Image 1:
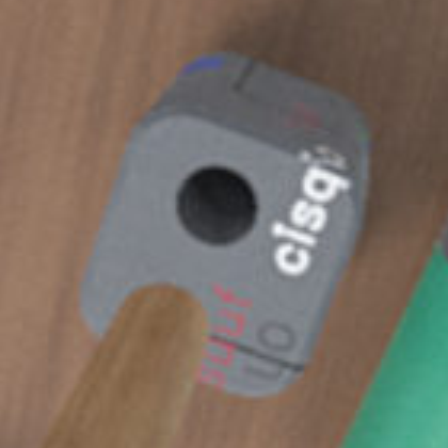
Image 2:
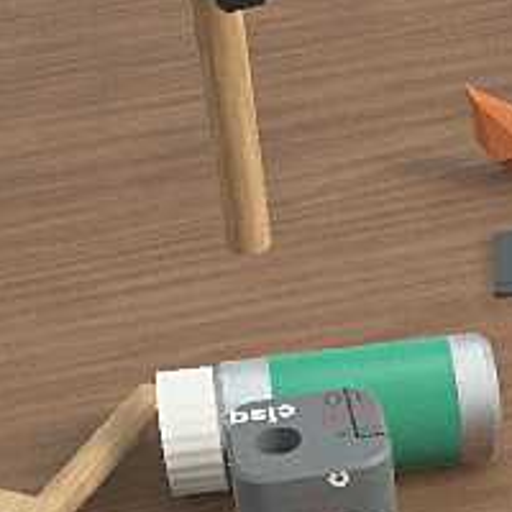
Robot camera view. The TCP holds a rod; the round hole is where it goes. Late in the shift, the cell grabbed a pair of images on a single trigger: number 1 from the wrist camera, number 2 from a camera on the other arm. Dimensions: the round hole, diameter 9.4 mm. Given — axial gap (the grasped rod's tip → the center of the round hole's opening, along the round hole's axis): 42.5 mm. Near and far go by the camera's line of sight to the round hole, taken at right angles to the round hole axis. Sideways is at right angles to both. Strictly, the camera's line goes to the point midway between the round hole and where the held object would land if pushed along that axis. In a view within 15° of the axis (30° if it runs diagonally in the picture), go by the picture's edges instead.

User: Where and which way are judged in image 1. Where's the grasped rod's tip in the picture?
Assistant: [163, 328]
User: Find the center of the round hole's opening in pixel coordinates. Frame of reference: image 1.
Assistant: [216, 206]
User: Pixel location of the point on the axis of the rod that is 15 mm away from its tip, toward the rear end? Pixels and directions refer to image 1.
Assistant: [132, 393]
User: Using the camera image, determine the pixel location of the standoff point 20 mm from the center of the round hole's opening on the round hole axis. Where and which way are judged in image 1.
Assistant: [193, 257]
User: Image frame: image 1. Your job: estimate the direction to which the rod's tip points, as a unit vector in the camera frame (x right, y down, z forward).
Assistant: [-0.01, -0.37, 0.93]
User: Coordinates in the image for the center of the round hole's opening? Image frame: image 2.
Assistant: [277, 440]
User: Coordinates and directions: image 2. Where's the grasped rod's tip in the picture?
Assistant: [248, 243]
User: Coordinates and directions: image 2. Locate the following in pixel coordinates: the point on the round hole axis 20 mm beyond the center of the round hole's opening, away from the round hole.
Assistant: [266, 352]
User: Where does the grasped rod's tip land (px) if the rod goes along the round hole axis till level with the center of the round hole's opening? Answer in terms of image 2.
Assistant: [274, 440]
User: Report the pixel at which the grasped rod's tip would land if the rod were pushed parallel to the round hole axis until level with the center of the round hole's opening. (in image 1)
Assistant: [221, 202]
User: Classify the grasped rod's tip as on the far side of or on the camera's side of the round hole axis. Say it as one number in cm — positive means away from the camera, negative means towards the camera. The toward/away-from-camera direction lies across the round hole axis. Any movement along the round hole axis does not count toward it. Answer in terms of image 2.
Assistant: 0.03
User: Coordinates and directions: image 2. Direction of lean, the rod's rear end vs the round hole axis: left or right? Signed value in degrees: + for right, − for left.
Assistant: 0
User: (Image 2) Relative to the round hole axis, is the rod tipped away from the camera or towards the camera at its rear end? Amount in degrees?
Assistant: 0 degrees
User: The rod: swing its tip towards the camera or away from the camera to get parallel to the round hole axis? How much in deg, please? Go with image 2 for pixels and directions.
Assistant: 0 degrees
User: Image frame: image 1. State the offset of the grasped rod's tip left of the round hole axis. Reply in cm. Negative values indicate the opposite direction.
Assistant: -0.03
